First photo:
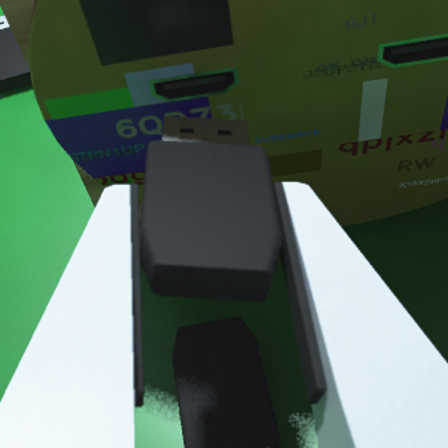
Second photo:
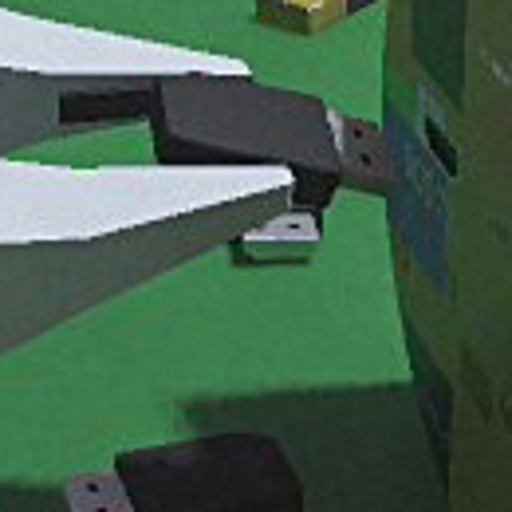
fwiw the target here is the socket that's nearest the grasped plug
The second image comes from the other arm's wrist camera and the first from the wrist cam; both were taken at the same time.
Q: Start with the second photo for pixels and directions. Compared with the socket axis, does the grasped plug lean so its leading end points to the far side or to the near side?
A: far side

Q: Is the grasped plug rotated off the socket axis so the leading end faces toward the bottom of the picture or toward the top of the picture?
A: down

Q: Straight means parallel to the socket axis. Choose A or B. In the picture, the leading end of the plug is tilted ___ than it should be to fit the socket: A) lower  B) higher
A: A

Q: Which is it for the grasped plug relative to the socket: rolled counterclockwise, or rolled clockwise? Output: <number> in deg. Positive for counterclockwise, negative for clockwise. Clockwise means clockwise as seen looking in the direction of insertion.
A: -12
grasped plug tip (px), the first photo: [204, 128]
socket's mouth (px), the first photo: [194, 85]
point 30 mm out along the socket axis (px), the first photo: [212, 233]
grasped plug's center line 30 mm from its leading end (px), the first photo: [209, 258]
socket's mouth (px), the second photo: [442, 148]
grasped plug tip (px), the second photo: [383, 163]
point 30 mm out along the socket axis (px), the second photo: [240, 169]
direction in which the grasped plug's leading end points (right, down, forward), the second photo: [0.94, 0.23, 0.24]
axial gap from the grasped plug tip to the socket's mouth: 9 mm
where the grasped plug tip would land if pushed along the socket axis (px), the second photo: [443, 157]
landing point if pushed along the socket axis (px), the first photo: [199, 89]
